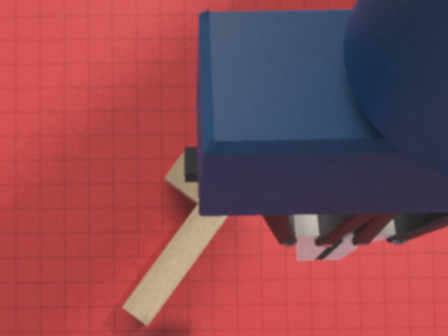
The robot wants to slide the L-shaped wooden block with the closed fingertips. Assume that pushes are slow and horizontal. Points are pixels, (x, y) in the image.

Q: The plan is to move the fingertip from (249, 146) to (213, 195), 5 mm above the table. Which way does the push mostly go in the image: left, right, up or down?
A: down

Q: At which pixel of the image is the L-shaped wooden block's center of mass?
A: (184, 235)

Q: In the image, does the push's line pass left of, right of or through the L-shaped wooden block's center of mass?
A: Through it

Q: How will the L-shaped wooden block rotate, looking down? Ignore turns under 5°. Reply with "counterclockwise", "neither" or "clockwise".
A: neither
